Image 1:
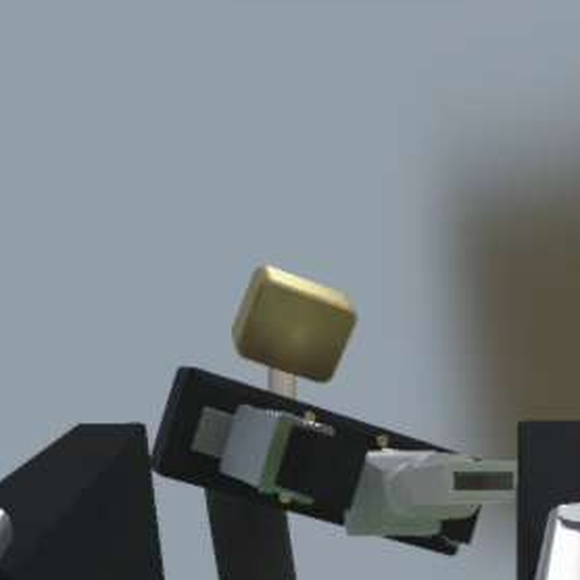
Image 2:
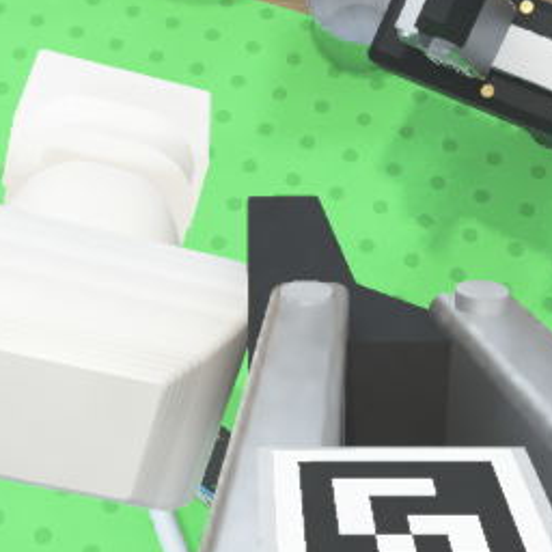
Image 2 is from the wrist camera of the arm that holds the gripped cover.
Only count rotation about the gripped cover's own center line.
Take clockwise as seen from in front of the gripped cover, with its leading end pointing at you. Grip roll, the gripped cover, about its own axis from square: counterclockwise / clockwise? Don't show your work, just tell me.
counterclockwise
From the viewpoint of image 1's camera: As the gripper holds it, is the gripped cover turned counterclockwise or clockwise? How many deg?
counterclockwise, 16°
